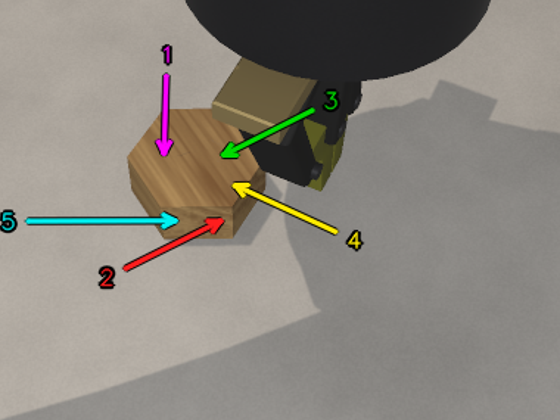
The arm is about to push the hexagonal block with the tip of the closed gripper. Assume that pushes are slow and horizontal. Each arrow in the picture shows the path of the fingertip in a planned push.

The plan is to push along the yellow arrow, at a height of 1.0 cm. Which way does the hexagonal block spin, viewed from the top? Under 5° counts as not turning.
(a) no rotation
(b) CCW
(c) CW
a
